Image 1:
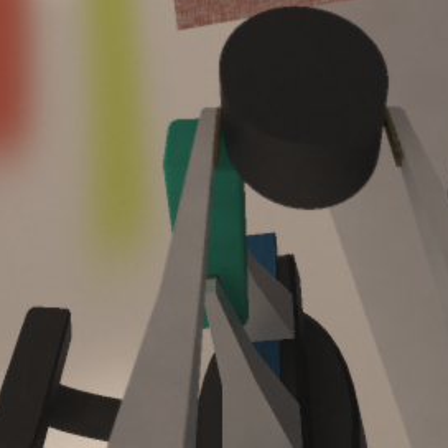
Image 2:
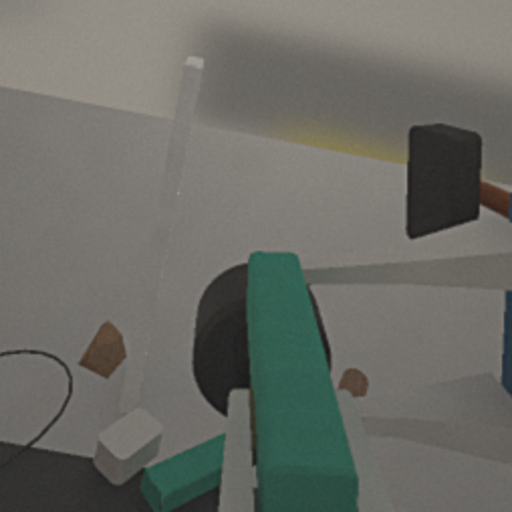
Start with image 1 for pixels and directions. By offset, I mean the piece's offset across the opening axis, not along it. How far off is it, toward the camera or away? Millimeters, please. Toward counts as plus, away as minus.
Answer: +2.3 mm
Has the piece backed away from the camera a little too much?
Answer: No
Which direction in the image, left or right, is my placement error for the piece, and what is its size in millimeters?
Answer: Left, 29.5 mm
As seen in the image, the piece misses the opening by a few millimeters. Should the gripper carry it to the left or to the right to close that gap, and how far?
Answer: To the right, 29.5 mm
